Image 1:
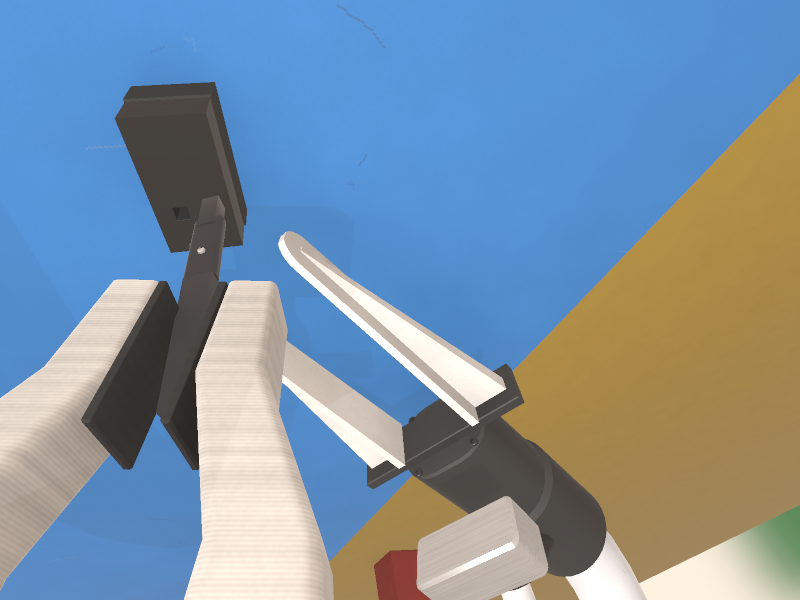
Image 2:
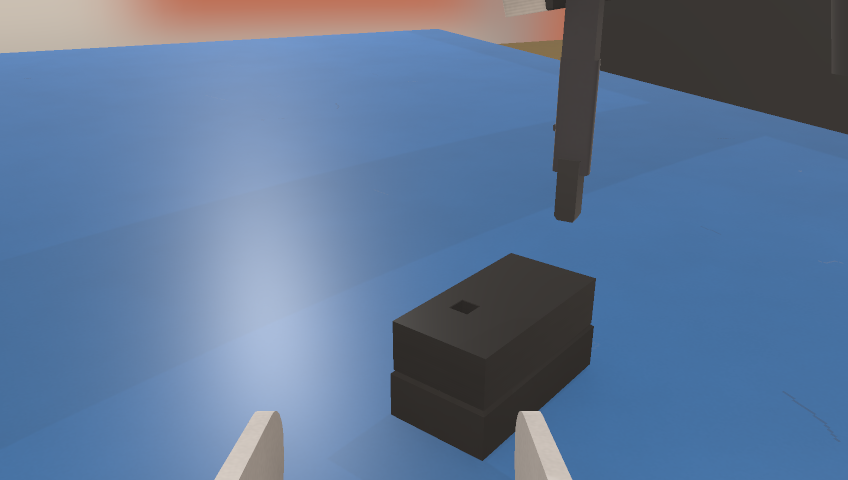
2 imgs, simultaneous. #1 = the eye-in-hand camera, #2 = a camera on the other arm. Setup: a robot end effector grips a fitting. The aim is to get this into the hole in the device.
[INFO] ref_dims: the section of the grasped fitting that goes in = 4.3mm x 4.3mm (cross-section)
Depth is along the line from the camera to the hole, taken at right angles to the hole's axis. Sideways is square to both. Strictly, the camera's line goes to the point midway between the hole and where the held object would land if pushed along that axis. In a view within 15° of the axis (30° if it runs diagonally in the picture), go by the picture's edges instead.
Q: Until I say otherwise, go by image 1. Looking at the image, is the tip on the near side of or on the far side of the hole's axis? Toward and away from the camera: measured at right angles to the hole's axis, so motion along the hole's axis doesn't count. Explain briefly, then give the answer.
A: Image 1: tip at x=214, y=202, hole at x=182, y=213
Image 2: tip at x=567, y=218, hole at x=464, y=306
Let g be the gap along the axis, d the offset away from image 1's camera, and s the offset to the right in image 1
s ≈ 7.7 mm
In image 1 it looks -5.4 mm out along the axis: 0.56 g + 0.83 d - 0.03 s = -5.4
In image 2 it looks 18.9 mm out along the axis: 0.88 g - 0.23 d - 0.41 s = 18.9
Solving: g = 19.9 mm, d = -19.7 mm
=> near side

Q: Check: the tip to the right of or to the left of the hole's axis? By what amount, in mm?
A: right, 7.7 mm

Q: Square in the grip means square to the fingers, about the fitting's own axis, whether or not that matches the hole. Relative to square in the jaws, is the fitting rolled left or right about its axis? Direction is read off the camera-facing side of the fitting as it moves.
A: left

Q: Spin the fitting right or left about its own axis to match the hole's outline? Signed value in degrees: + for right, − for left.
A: 10

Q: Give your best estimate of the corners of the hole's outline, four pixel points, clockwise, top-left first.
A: x=172, y=208, x=187, y=206, x=191, y=219, x=176, y=220

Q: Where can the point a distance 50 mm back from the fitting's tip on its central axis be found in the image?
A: x=191, y=337

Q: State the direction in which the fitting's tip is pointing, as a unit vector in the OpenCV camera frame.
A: [-0.20, -0.68, 0.71]

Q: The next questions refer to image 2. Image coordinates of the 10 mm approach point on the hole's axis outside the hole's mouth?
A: x=465, y=265

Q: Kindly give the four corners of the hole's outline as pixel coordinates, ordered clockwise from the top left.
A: x=449, y=307, x=462, y=299, x=479, y=306, x=466, y=314

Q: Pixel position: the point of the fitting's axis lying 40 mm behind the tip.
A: x=583, y=19

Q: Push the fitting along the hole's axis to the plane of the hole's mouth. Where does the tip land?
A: x=560, y=303

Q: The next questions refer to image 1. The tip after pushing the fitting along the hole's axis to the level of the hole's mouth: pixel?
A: x=220, y=167
